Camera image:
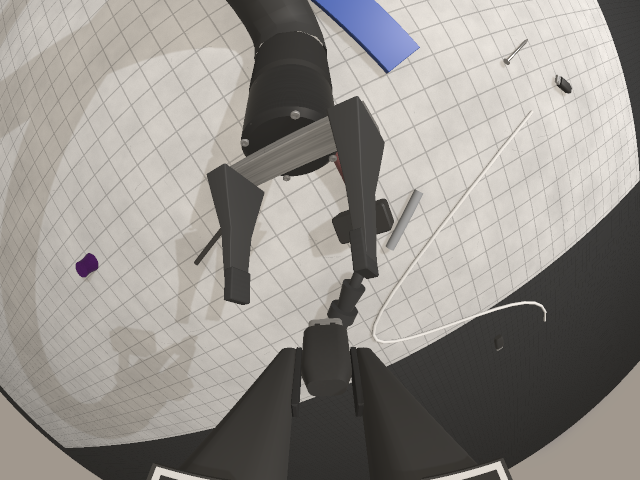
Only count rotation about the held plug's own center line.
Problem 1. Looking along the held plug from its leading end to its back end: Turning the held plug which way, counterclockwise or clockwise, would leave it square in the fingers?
Counterclockwise
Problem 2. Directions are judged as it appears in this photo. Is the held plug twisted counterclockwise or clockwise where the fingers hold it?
Counterclockwise
